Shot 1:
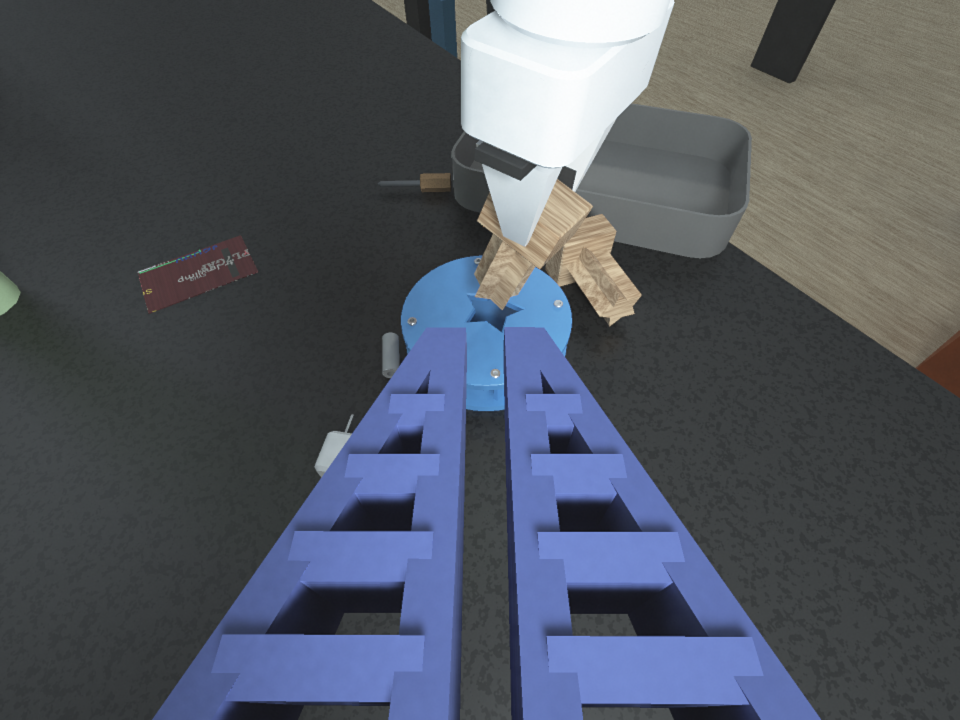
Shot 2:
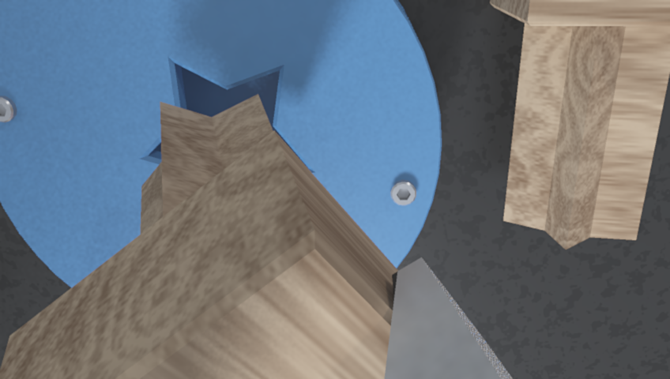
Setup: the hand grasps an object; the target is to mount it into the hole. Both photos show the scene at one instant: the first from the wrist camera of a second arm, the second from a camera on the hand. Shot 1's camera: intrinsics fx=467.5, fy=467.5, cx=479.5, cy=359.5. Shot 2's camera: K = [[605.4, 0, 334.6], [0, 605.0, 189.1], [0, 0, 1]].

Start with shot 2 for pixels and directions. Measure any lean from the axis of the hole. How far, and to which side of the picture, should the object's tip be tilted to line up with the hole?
18° to the right

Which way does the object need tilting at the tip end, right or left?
Right

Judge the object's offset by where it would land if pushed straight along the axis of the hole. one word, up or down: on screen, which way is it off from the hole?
up

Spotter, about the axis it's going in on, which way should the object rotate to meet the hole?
Clockwise

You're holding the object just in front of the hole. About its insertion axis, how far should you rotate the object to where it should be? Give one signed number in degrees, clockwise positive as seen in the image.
+3°

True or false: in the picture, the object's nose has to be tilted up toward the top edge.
False

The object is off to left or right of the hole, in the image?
Right

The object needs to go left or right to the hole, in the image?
Left

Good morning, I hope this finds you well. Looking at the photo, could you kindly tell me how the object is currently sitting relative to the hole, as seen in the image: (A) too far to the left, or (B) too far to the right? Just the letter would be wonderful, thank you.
B
